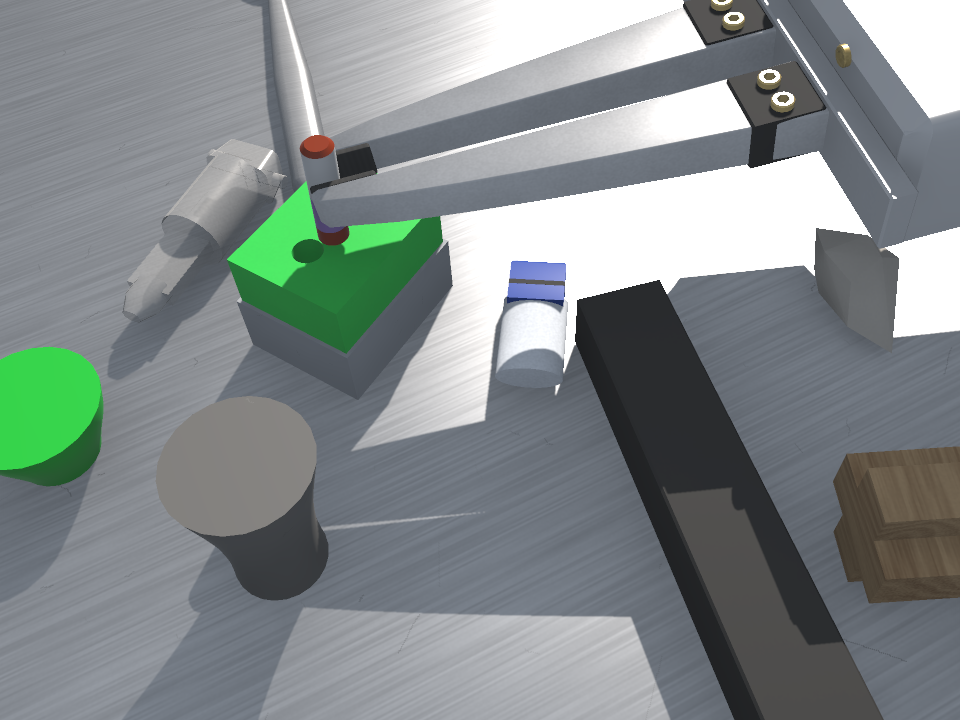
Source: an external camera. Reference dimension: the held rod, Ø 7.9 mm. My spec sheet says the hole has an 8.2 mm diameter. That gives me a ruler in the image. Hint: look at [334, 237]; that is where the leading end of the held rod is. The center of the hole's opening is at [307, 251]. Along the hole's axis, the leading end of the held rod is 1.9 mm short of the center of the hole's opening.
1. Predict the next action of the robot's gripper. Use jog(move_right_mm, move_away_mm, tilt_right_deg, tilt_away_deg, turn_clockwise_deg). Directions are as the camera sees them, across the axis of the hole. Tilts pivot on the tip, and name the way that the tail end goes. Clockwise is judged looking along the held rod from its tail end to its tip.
jog(-7.3, -0.8, -2, 0, 0)
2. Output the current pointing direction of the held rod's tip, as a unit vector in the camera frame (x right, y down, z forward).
[0.01, 0.59, 0.81]
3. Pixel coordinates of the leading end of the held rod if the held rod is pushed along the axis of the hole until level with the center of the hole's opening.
[335, 242]
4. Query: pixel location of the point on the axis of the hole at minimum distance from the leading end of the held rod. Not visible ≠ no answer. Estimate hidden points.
[306, 245]
